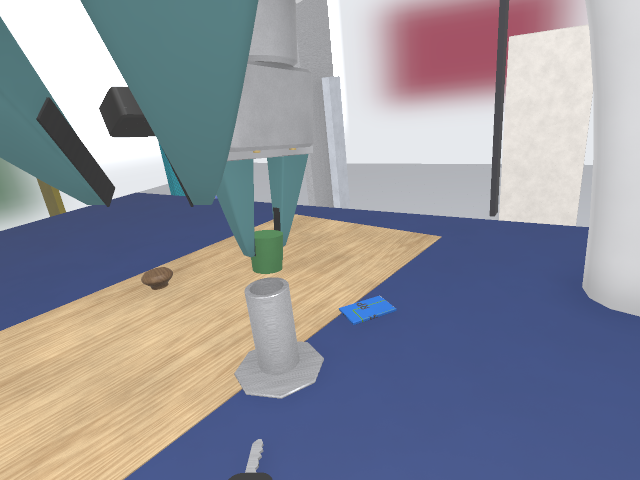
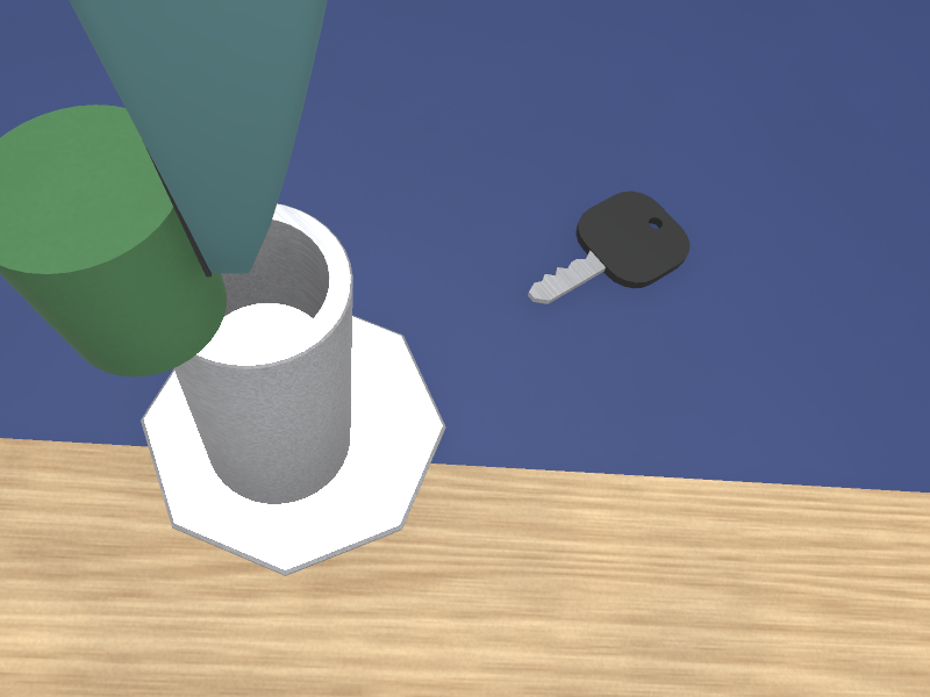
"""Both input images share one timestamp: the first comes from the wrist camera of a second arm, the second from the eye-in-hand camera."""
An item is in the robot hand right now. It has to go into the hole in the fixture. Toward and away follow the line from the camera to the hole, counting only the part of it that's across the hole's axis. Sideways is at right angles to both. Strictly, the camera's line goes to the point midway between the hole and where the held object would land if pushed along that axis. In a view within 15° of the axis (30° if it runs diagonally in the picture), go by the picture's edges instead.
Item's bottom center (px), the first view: (267, 268)
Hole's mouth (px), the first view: (266, 286)
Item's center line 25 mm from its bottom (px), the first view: (265, 237)
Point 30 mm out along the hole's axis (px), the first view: (260, 248)
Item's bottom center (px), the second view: (148, 308)
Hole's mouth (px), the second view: (251, 278)
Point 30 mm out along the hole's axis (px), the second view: (229, 150)
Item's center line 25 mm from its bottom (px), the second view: (80, 196)
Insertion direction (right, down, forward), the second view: [-0.12, 0.48, 0.87]
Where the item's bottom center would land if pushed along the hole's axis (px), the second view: (157, 331)
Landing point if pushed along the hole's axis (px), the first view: (269, 276)

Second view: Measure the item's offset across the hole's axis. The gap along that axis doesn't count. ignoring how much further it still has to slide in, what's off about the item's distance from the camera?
it's too close

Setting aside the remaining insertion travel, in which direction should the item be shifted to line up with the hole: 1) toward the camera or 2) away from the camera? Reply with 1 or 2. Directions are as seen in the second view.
2

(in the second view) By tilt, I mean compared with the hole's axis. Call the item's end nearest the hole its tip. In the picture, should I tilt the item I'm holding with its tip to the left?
Yes

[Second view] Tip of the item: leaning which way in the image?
Right

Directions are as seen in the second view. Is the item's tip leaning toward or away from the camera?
It's leaning toward the camera.

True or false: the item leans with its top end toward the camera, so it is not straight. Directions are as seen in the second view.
False

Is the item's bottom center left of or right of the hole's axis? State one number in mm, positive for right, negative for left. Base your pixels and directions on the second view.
-16

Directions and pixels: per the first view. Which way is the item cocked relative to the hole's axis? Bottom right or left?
Left

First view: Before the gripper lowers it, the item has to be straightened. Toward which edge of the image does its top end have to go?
Left
